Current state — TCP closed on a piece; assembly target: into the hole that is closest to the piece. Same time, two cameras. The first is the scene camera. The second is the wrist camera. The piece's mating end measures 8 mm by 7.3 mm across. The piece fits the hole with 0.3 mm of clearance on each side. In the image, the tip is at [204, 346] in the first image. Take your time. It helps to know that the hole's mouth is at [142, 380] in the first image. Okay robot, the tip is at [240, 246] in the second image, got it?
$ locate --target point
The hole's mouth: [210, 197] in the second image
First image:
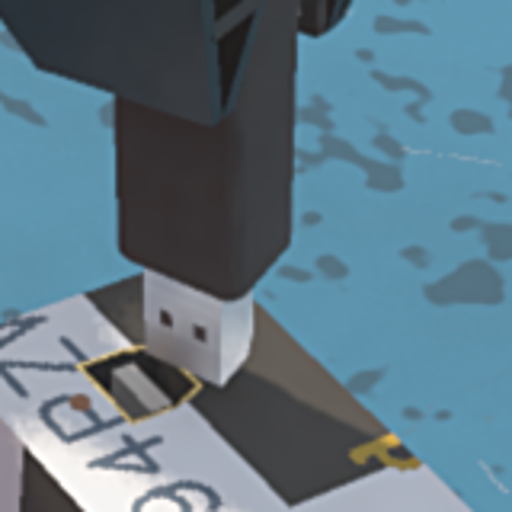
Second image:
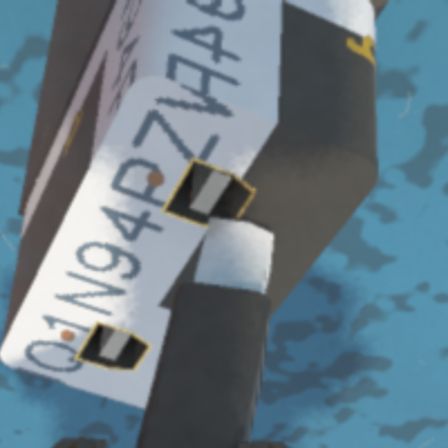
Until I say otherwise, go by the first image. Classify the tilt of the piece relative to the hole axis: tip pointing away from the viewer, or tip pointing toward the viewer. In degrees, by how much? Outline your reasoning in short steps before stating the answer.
If it were straight, the piece would be seen about 50° from end-on
It's seen about 45° from end-on
Its rear end leans 50 - 45 = 5° toward the viewer, so its tip points away from the viewer
Final answer: 5° away
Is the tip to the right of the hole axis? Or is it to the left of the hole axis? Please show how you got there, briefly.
Tip at [204, 346], hole at [142, 380]
Gap along the axis ≈ 3.5 mm
Pushed straight in, it lands at [201, 376]
Its miss has a component of 57.5 px to the right
Scale that way ≈ 11.02 px/mm
Offset = 57.5 / 11.02 = 5.2 mm
Final answer: right
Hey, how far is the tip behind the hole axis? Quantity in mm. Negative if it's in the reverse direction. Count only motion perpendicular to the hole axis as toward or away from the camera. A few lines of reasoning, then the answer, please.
The first image: tip at [204, 346], hole at [142, 380]
The second image: tip at [240, 246], hole at [210, 197]
Let g be the gap along the axis, d the offset away from the first image's camera, and s the offset to the right in the first image
s ≈ 5.2 mm
In the first image it looks 3.6 mm out along the axis: 0.76 g + 0.65 d - 0.01 s = 3.6
In the second image it looks 5.1 mm out along the axis: 0.7 g - 0.36 d + 0.62 s = 5.1
Solving: g = 3.5 mm, d = 1.6 mm
Final answer: 1.6
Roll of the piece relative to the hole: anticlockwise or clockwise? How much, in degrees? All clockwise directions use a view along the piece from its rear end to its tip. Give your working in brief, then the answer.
Across its tip, its midline runs from [167, 330] to [242, 363]
Matched to the hole, that would run from [179, 321] to [230, 372]
So it's rolled about 24° anticlockwise
Final answer: 24° anticlockwise
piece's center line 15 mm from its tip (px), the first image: [204, 223]
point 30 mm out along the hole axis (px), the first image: [170, 108]
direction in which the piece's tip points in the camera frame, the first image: [0.03, 0.65, 0.76]
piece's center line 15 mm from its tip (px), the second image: [218, 344]
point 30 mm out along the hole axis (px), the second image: [194, 412]
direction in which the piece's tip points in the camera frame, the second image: [0.19, -0.84, 0.52]
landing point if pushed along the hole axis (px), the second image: [241, 223]
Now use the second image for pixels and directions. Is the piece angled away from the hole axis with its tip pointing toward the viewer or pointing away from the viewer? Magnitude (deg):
2° away
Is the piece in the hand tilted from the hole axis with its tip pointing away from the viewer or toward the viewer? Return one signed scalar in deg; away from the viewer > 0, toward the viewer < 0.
2
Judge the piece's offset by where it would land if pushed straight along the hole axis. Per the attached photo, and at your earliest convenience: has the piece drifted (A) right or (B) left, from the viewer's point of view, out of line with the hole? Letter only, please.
A
